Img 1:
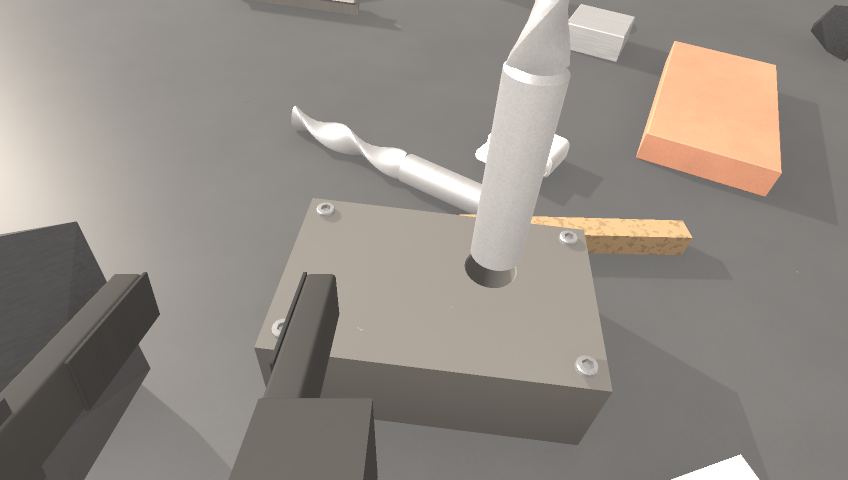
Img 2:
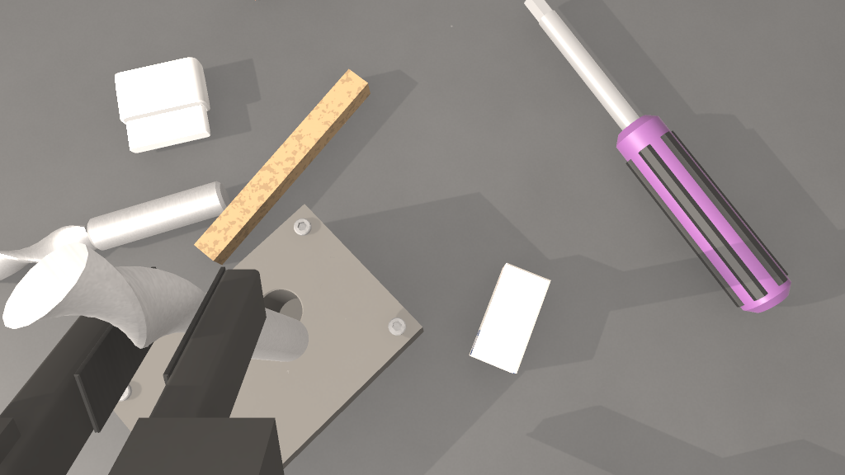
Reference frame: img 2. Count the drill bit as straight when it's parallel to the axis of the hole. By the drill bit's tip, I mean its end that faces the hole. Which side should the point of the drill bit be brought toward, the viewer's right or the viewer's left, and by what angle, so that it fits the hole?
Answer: The viewer's left, 2°
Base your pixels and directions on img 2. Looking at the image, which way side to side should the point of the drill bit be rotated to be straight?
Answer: Left
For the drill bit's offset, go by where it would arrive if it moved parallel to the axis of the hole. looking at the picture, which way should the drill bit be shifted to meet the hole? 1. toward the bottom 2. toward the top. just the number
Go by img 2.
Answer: 2
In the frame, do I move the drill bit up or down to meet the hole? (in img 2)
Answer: up
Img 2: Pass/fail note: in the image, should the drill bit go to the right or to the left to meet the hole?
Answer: To the left
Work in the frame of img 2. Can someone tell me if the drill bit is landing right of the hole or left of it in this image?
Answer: It's landing right of it.
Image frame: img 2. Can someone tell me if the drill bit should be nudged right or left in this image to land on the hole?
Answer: It should be nudged left.
